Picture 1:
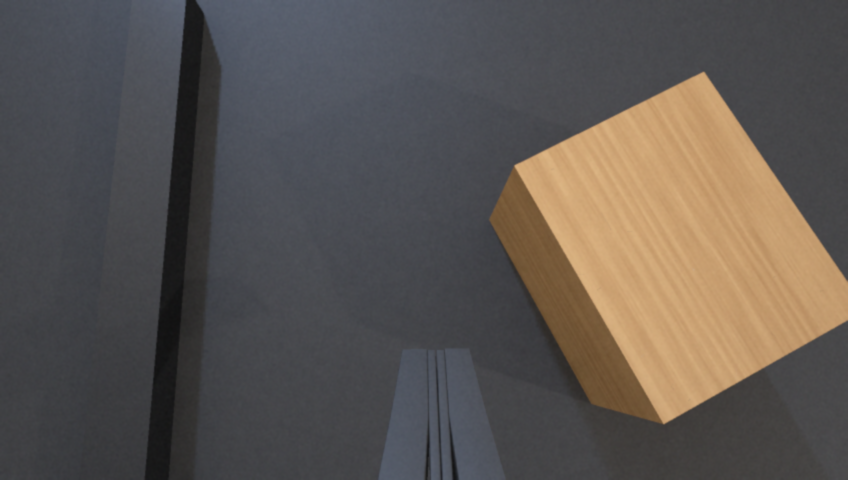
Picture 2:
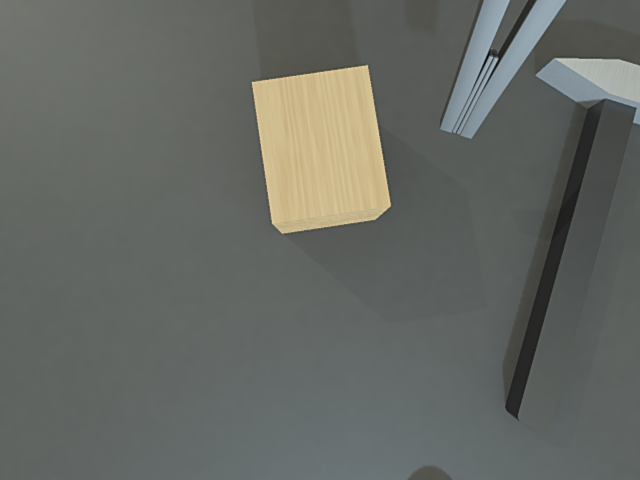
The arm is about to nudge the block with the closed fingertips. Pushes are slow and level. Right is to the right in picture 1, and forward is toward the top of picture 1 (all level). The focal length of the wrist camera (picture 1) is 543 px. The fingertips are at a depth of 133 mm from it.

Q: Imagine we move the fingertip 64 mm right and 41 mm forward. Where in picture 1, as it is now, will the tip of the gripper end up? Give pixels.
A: [679, 202]

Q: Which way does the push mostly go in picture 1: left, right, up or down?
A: right

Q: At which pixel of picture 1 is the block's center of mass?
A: [641, 256]

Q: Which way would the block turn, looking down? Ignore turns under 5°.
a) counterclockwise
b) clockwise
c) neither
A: b
